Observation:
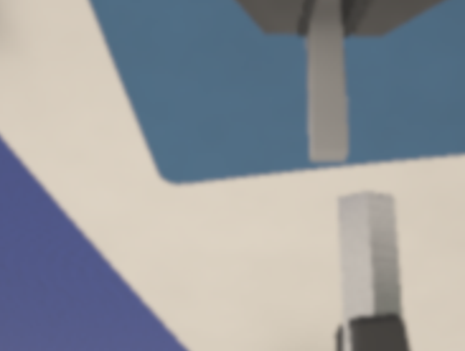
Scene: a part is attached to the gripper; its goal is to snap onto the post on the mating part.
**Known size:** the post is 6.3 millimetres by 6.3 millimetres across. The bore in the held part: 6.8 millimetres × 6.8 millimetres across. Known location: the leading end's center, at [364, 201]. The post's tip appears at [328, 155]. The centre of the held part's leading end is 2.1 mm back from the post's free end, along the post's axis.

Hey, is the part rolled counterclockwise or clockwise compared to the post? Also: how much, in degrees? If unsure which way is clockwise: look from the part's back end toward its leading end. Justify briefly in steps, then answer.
Across its leading end, its midline runs from [338, 197] to [389, 205]
Matched to the post, that would run from [334, 201] to [394, 201]
So it's rolled about 24° clockwise
Answer: Clockwise, 24 deg
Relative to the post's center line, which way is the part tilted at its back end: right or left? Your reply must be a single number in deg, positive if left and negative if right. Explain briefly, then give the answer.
Leading end at [364, 201]
20 mm back along its center line: [370, 293]
If it were straight, that would be at [367, 294]
The difference has a component of 2.7 px right
At about 4.79 px/mm, that's 2.7 / 4.79 = 0.6 mm
Its back end leans asin(0.6 / 20) = 2° that way, so its leading end points left
Answer: -2
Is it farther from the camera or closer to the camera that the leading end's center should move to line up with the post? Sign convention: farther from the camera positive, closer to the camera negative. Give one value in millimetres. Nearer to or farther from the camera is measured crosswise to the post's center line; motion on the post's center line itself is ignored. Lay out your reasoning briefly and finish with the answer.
Leading end at [364, 201], post at [328, 155]
Gap along the axis ≈ 2.1 mm
Pushed straight on, it lands at [364, 192]
Its miss has a component of 37.2 px farther from the camera
Scale that way ≈ 1.43 px/mm
Offset = 37.2 / 1.43 = 26.0 mm
Answer: -26.0
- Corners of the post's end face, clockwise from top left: [312, 149], [349, 150], [344, 161], [309, 160]
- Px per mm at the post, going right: 5.6
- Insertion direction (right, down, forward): [0.00, -0.99, 0.16]
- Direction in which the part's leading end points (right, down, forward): [-0.02, -0.97, 0.24]
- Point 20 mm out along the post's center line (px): [331, 266]
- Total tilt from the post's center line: 5 deg
